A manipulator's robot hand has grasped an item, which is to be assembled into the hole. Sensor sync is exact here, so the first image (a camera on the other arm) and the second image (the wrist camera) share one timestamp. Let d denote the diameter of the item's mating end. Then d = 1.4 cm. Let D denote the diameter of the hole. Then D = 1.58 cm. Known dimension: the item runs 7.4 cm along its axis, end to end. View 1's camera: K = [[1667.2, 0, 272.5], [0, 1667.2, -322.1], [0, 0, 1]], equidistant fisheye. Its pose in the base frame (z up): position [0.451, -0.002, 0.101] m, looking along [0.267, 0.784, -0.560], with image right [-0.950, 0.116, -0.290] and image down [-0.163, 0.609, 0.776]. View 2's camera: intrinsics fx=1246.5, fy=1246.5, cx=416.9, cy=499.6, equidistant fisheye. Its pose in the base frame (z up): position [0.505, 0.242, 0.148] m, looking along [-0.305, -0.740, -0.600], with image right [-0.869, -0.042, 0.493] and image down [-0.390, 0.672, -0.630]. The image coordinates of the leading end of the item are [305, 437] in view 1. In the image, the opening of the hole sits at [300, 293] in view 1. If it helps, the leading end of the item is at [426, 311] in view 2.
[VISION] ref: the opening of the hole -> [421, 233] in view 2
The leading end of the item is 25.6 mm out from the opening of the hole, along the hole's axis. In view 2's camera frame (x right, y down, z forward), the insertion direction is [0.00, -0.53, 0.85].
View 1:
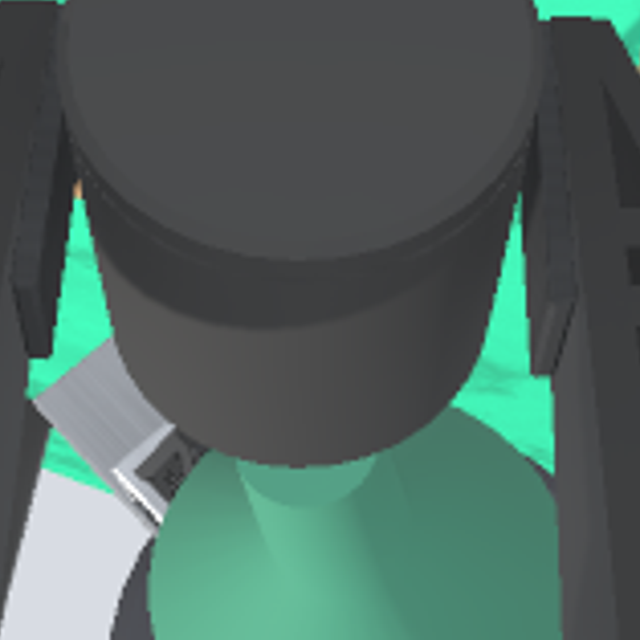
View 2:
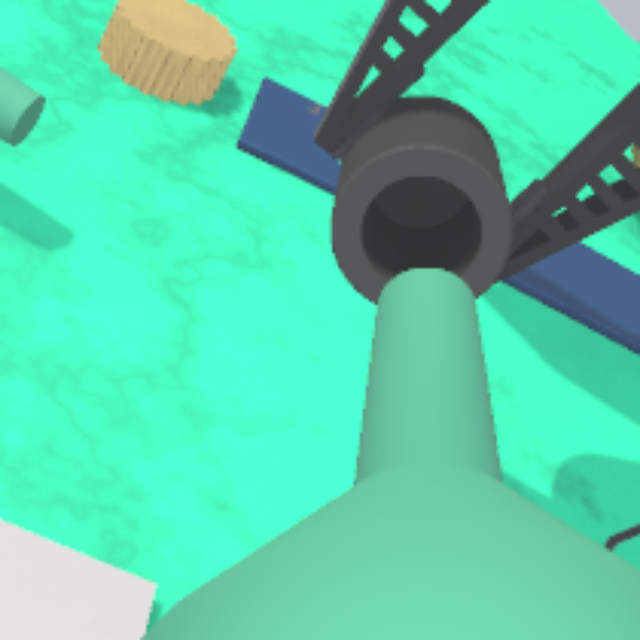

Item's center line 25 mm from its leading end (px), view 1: [331, 508]
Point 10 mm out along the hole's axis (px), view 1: [299, 356]
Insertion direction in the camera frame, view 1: [-0.01, -0.73, -0.68]
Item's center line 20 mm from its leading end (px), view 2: [427, 414]
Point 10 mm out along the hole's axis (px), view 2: [422, 260]
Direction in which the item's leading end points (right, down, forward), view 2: [0.00, -0.64, 0.77]
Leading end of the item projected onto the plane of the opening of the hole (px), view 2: [424, 234]
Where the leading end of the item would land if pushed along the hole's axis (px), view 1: [306, 295]

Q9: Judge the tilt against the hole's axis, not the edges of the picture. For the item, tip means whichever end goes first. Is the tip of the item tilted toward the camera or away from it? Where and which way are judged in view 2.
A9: toward

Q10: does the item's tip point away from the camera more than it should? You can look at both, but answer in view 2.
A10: no
